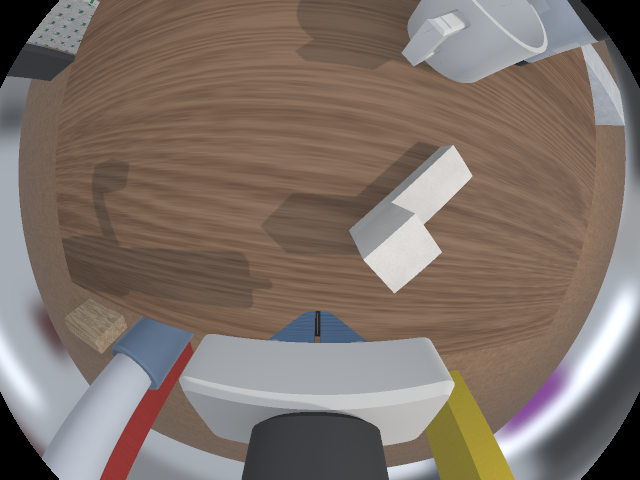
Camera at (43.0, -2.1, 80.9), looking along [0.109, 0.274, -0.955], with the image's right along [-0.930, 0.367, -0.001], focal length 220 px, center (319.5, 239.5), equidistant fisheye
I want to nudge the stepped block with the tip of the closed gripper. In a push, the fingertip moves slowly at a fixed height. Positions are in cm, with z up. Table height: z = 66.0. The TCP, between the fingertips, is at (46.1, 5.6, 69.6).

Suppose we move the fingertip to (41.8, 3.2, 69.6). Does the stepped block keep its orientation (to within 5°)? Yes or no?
Yes
